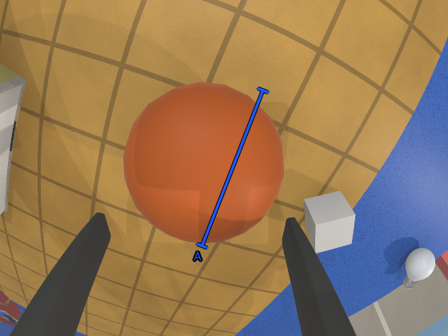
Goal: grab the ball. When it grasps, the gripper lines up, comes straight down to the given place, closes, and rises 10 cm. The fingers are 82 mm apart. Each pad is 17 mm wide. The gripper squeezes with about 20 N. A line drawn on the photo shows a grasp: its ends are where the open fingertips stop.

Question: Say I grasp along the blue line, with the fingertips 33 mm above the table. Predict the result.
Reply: It's held firmly, and lifts cleanly.
